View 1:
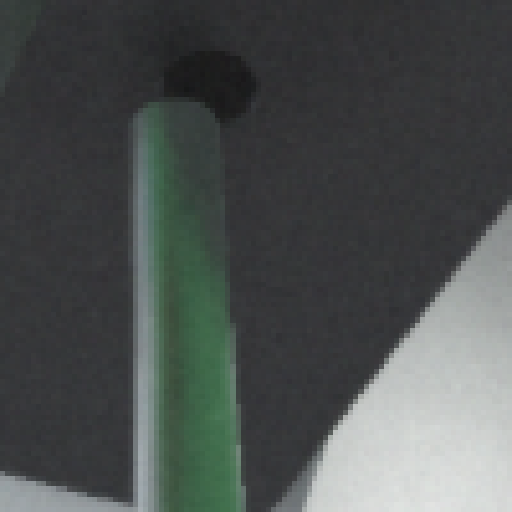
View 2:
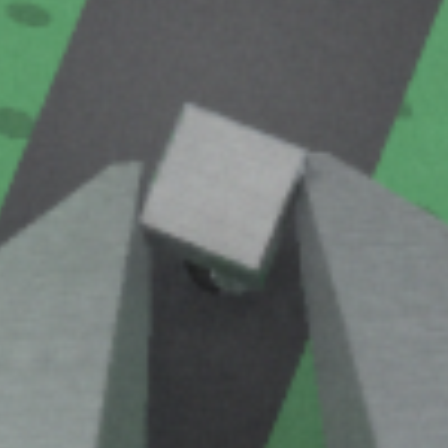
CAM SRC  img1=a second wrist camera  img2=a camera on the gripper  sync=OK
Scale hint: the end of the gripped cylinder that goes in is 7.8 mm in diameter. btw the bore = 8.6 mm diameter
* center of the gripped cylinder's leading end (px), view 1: (174, 129)
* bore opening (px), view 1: (208, 91)
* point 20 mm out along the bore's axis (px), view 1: (214, 247)
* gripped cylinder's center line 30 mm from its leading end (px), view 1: (186, 429)
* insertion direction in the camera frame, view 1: [-0.07, -0.66, 0.75]
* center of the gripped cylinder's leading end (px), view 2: (236, 265)
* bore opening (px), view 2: (215, 263)
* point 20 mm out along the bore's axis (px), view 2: (213, 267)
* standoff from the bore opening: 5.5 mm
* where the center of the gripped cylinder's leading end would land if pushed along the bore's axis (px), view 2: (236, 264)
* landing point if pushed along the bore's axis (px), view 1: (174, 89)
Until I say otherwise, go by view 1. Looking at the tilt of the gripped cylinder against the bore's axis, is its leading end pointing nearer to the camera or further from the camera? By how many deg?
nearer, 9 deg
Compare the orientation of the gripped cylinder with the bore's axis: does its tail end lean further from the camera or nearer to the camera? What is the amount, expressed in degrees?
further, 9 deg
